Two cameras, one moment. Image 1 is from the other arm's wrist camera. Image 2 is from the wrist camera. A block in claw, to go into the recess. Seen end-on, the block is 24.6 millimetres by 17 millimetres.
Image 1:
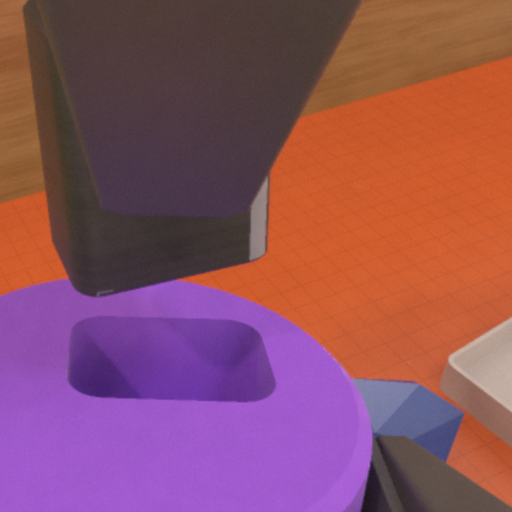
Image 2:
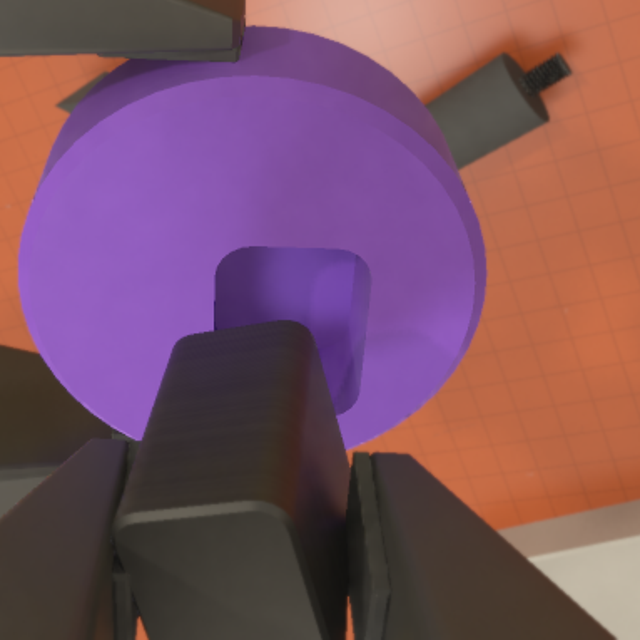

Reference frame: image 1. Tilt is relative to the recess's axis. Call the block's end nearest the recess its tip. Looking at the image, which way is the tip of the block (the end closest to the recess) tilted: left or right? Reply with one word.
right
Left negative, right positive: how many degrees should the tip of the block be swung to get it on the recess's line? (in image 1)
-4°
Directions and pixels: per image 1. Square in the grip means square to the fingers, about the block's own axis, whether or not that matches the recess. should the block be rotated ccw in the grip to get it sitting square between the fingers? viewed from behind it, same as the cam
no
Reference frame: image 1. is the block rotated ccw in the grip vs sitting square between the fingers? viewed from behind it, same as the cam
yes
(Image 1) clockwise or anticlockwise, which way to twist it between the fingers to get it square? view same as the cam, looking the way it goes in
clockwise
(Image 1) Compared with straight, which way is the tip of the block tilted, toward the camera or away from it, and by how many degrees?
Away from the camera, 8°
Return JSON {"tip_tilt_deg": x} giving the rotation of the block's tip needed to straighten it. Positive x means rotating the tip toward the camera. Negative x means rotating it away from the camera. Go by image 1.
{"tip_tilt_deg": 8}
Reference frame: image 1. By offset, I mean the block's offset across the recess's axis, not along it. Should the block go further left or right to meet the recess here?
right
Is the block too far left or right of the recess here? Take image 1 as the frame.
left
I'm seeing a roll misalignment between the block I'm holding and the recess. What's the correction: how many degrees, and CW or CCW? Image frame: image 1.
17° CW
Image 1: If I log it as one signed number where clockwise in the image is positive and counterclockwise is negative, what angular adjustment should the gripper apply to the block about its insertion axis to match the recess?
17°
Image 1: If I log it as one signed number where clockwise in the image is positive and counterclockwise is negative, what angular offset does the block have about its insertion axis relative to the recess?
-17°
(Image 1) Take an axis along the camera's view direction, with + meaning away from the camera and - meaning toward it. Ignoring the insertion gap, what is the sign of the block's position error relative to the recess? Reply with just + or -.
-
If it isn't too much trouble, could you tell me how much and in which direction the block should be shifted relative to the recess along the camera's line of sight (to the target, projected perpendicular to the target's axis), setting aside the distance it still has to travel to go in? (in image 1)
4.3 mm away from the camera
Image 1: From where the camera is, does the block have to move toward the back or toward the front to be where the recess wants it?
back
